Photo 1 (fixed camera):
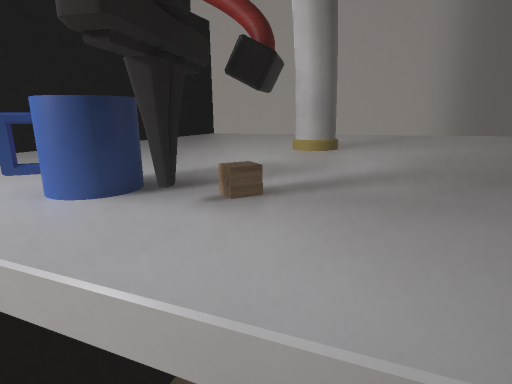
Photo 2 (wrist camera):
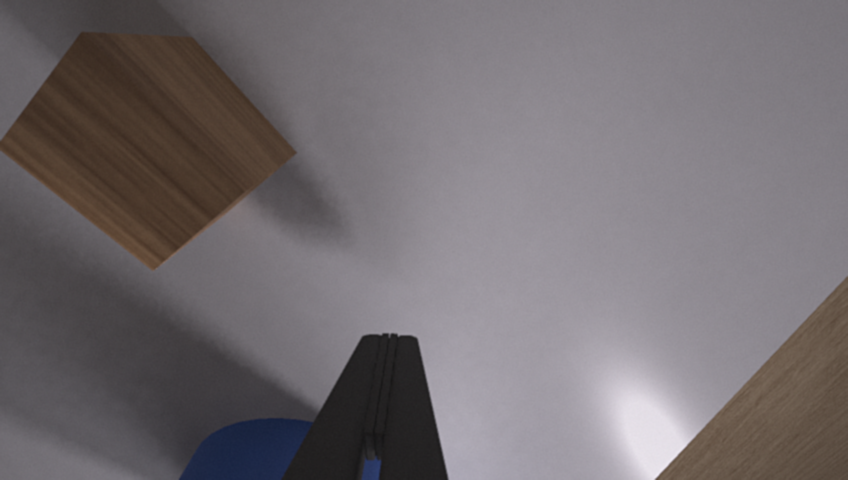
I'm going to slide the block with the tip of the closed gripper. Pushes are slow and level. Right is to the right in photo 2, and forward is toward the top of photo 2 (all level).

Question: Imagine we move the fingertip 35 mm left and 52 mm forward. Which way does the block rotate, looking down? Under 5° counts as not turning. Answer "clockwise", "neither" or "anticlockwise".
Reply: anticlockwise
